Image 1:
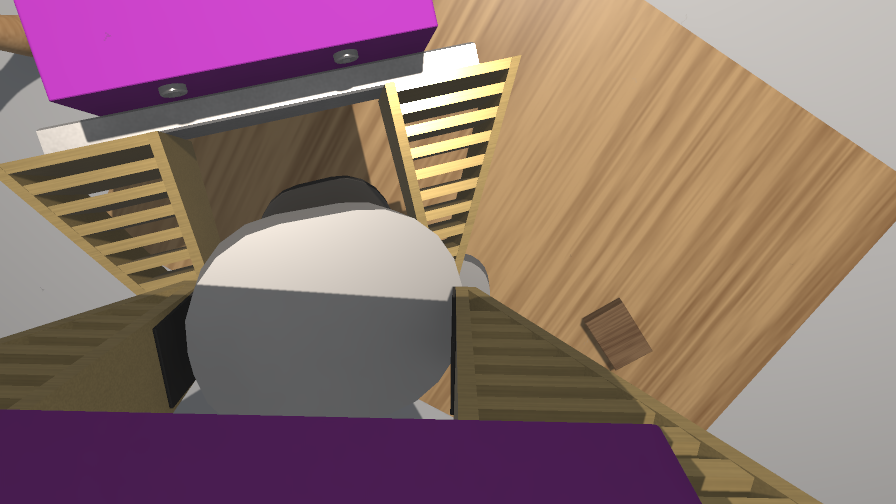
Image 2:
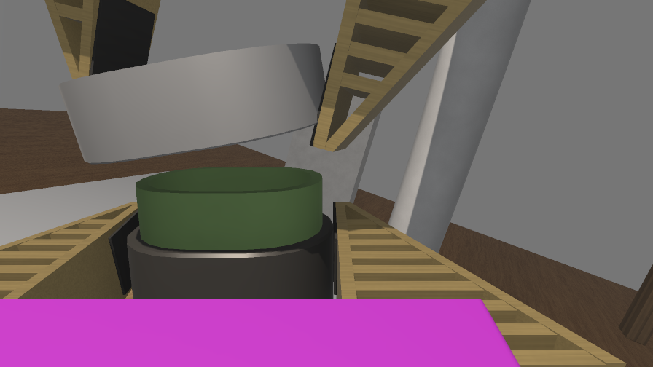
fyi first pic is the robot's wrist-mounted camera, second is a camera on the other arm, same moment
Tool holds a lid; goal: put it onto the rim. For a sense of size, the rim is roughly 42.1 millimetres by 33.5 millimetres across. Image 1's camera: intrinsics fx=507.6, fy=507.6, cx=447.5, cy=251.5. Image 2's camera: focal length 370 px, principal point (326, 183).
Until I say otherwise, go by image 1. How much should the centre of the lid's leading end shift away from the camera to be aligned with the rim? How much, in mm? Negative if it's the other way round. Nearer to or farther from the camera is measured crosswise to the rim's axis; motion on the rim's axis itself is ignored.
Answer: 10.2
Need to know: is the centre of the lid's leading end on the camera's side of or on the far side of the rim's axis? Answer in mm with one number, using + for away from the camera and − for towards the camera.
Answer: -10.2
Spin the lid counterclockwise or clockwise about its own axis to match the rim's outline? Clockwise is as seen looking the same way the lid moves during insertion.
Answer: Counterclockwise
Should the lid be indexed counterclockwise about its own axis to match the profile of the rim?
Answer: Yes
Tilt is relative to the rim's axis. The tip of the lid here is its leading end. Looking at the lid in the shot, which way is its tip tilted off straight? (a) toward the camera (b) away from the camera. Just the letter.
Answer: b
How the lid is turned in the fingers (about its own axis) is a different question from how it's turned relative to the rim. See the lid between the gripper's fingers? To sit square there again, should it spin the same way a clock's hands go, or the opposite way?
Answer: It should spin the same way as a clock's hands, by 9°.
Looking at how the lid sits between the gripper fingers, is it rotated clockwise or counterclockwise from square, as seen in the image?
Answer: Counterclockwise
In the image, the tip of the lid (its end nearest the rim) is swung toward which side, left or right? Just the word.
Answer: left
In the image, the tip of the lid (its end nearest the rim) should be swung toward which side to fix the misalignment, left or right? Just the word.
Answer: right
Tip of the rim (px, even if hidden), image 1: (336, 326)
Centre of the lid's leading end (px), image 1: (327, 304)
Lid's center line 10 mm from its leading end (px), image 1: (335, 320)
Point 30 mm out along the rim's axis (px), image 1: (341, 403)
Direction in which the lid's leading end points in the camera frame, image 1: [-0.37, -0.18, 0.91]
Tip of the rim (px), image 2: (233, 177)
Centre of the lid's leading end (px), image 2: (216, 135)
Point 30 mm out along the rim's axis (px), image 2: (227, 44)
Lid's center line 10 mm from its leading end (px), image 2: (203, 85)
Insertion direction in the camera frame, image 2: [0.00, 0.98, 0.20]
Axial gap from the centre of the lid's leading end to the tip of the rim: 10.8 mm
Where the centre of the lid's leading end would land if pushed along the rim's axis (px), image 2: (219, 186)
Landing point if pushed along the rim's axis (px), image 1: (326, 285)
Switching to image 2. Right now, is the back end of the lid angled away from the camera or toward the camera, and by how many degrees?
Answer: Toward the camera, 2 degrees
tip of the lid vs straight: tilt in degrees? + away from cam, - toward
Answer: +2°
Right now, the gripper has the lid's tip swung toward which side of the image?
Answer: Right
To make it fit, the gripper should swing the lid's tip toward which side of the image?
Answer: Left
